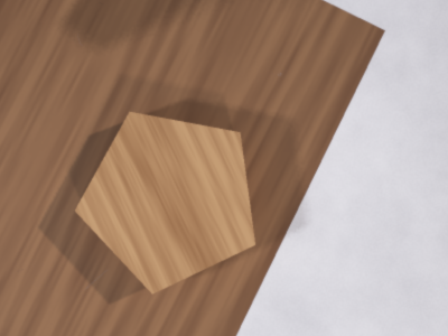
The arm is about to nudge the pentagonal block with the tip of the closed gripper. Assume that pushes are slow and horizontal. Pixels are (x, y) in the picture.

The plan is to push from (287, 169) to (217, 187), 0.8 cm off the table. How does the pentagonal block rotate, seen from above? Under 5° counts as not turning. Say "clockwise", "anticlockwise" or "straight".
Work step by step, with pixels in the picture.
In the picture, it goes mostly left.
The center of mass is at (170, 197).
The push's line passes through the center of mass.
Pushing left, through the center of mass, slides it with almost no turn.
Answer: straight
